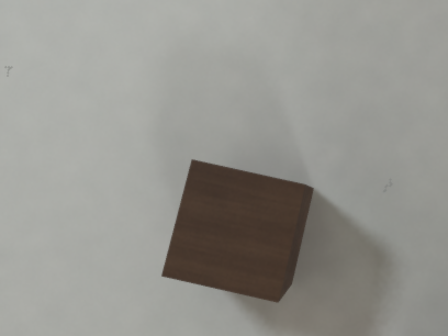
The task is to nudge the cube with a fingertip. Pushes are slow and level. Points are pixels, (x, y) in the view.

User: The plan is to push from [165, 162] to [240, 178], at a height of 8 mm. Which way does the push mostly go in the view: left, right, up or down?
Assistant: right

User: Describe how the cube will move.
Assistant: It slides, and turns clockwise by about 30° (seen from above).
